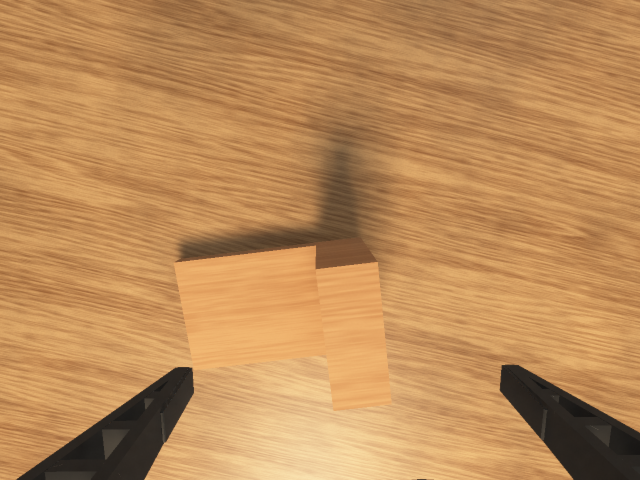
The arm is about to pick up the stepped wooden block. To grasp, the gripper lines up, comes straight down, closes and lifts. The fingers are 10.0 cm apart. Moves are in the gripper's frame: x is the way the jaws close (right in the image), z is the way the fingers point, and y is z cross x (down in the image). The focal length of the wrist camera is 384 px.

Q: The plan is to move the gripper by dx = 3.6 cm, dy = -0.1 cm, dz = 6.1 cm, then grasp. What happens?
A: It's held firmly, and lifts cleanly.

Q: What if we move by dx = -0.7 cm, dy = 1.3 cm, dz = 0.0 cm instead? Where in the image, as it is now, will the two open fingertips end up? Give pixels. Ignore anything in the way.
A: (173, 415) and (475, 413)

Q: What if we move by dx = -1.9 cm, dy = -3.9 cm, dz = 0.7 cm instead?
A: (134, 256) and (440, 255)
